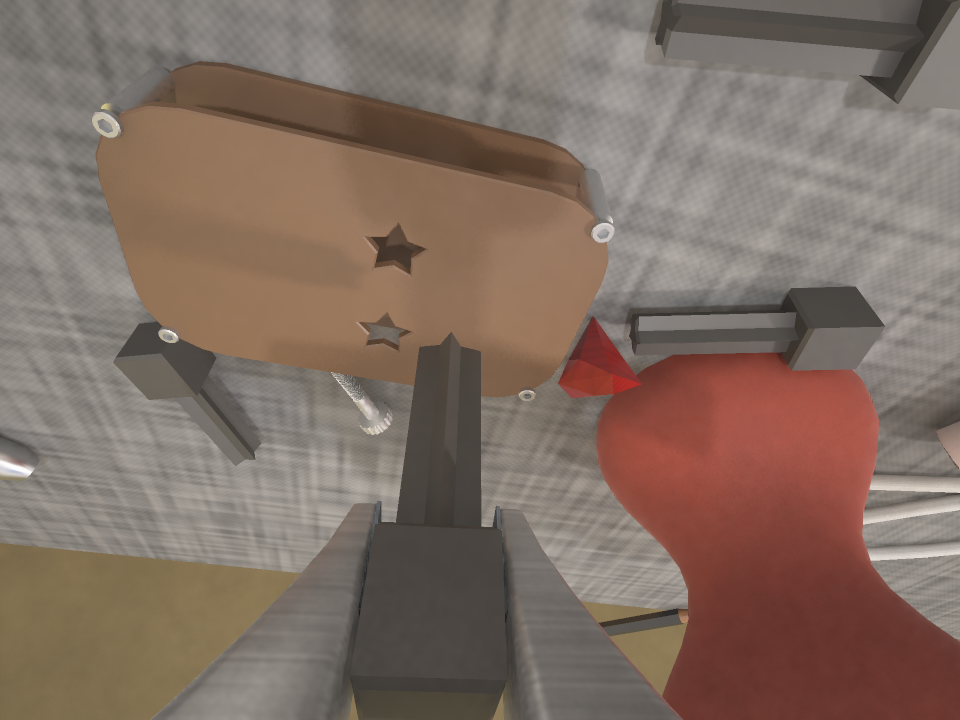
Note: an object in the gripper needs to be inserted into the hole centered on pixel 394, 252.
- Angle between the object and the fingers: 7.4°
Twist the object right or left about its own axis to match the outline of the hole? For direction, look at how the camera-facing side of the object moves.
Right
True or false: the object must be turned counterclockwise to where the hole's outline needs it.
False
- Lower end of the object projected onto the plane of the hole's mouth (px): (455, 290)
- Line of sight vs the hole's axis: 36.5°
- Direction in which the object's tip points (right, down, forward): [0.00, -0.66, 0.75]
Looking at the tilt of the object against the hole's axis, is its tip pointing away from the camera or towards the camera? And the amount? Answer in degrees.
5.8° away
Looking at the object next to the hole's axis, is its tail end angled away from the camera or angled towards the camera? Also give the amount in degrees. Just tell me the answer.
5.8° towards
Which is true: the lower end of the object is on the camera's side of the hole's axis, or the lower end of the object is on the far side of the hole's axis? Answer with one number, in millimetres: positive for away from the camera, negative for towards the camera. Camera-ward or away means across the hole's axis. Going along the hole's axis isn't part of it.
+7.8
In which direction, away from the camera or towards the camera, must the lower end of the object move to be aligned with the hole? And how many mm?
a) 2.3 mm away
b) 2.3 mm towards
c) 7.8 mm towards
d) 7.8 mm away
c
